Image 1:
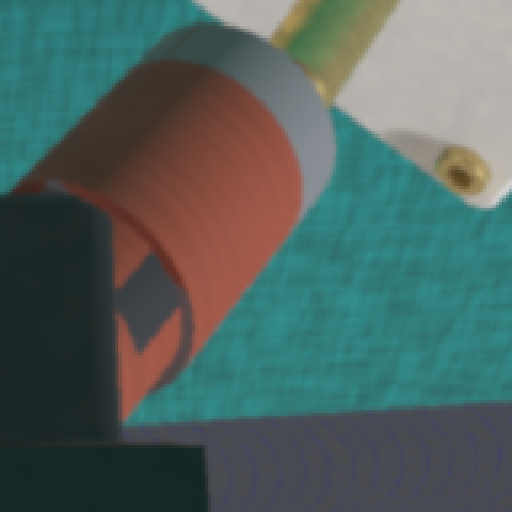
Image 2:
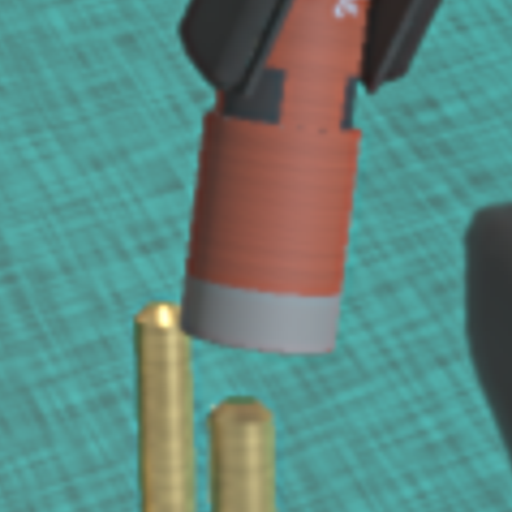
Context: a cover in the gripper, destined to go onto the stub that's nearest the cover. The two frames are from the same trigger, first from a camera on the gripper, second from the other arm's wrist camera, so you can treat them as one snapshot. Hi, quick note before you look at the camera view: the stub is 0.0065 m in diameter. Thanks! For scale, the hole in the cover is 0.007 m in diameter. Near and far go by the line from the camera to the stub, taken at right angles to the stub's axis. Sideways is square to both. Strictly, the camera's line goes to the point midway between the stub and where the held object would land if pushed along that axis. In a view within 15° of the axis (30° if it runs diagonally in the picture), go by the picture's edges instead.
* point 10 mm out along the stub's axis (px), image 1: (216, 191)

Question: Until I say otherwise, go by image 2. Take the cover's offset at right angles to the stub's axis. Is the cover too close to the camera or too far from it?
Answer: Too far

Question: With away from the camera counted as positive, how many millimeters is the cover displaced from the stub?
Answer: 2.2 mm
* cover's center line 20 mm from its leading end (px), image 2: (280, 136)
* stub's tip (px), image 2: (240, 400)
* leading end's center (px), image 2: (255, 339)
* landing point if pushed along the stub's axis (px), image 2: (257, 393)

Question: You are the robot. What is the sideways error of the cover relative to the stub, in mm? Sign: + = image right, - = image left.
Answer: +1.7 mm
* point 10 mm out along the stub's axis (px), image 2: (237, 299)
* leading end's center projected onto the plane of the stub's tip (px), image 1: (270, 71)
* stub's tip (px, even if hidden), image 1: (279, 101)

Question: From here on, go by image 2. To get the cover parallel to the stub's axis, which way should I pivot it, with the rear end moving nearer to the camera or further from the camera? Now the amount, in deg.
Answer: 6° nearer
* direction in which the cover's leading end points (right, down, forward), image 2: [-0.12, 0.99, 0.01]
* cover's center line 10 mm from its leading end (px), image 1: (170, 193)
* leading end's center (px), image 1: (236, 118)

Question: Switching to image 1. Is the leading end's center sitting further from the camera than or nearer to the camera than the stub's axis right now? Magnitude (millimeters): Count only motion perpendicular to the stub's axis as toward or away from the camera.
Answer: 2.1 mm nearer

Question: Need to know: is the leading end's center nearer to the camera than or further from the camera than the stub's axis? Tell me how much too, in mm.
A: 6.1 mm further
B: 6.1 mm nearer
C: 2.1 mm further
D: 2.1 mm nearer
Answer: D
